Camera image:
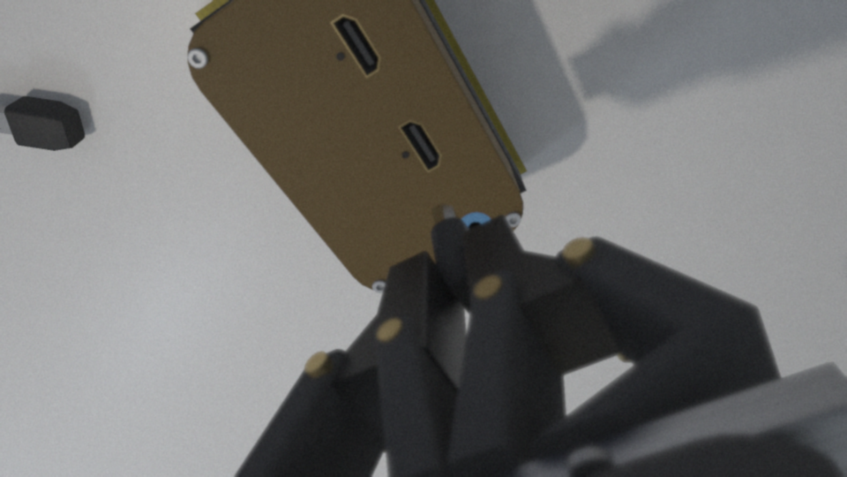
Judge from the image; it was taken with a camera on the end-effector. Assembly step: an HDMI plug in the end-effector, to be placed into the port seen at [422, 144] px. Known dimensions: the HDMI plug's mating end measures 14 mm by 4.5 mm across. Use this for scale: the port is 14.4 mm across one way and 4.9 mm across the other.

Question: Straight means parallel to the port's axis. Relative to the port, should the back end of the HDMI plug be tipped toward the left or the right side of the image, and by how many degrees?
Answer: Toward the left side, 3 degrees

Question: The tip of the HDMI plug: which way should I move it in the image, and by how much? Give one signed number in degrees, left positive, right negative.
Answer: -3°

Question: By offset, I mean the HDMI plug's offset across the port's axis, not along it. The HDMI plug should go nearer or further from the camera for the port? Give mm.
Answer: Nearer, 11.9 mm.

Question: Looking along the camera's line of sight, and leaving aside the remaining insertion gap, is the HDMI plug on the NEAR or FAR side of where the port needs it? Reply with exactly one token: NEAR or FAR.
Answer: FAR

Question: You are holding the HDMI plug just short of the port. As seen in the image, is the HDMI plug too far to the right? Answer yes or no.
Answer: Yes
